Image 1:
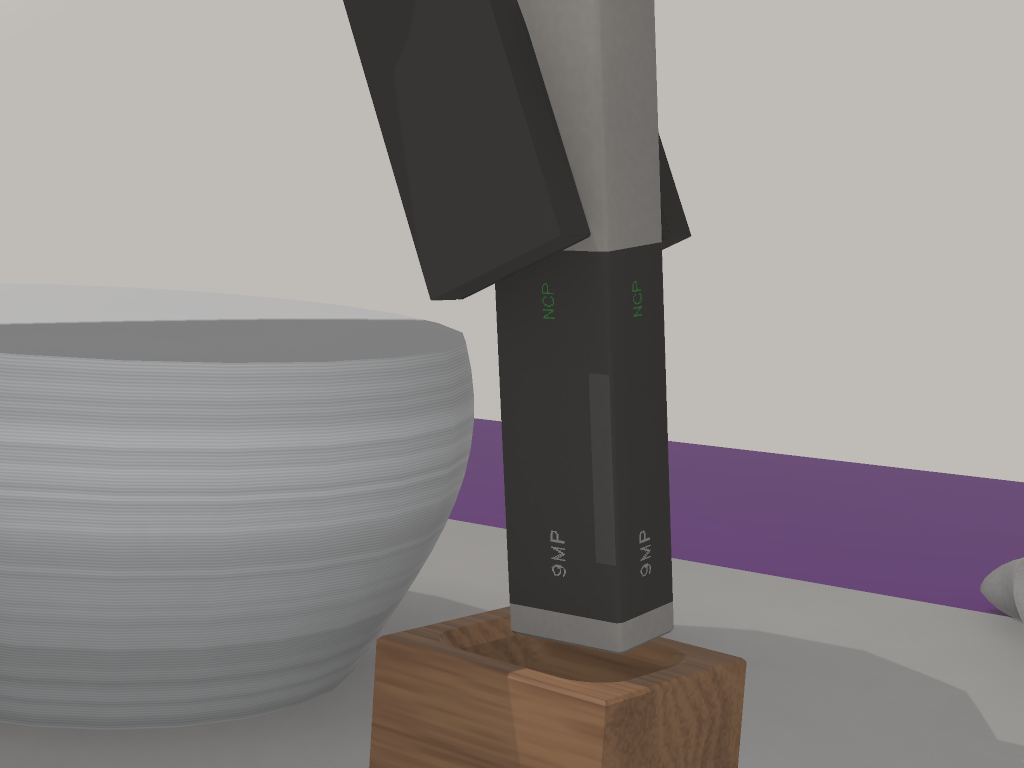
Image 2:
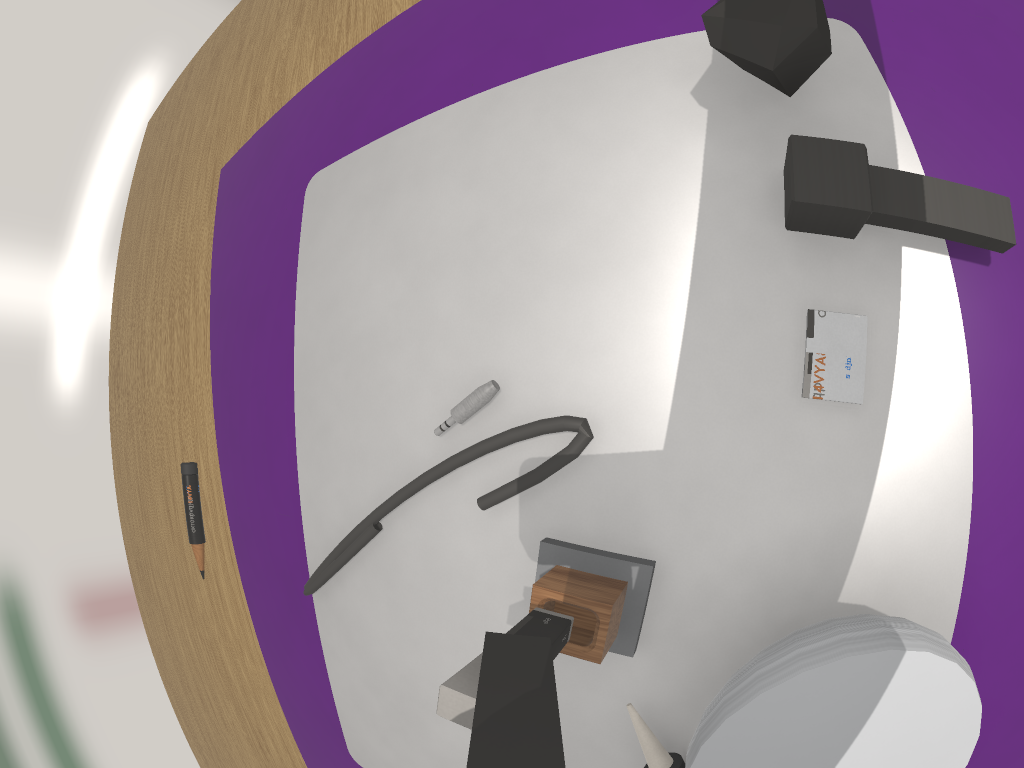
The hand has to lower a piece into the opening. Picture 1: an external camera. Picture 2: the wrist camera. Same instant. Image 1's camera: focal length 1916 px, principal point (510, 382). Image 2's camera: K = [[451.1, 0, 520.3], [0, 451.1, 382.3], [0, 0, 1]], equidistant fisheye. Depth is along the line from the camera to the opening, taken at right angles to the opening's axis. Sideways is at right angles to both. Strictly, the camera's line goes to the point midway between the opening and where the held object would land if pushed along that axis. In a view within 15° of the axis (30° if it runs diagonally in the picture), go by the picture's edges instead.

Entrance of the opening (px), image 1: (562, 646)
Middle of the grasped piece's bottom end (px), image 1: (592, 632)
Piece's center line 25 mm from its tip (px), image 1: (582, 394)
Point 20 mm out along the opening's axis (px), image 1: (575, 460)
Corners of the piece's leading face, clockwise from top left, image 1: (508, 633), (565, 609), (676, 630), (620, 656)
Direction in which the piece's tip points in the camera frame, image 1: [0.04, 0.98, 0.17]
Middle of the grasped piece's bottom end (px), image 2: (552, 623)
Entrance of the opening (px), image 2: (566, 625)
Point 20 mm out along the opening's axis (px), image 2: (543, 651)
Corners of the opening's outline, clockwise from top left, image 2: (542, 600), (596, 614), (589, 651), (537, 635)
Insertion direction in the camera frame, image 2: [0.44, 0.05, 0.90]
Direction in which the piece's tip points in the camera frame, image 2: [0.37, 0.15, 0.92]
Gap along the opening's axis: 2.7 mm
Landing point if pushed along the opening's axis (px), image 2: (555, 620)
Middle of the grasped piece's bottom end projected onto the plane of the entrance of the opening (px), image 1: (590, 657)

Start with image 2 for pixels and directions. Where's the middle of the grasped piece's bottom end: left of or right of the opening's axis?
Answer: Left

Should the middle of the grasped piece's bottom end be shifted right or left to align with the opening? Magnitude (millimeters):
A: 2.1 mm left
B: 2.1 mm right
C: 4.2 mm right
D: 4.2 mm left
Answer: C

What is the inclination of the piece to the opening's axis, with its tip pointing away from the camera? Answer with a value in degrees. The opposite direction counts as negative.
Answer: 7

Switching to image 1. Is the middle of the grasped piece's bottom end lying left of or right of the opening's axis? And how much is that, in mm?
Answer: 3.0 mm right
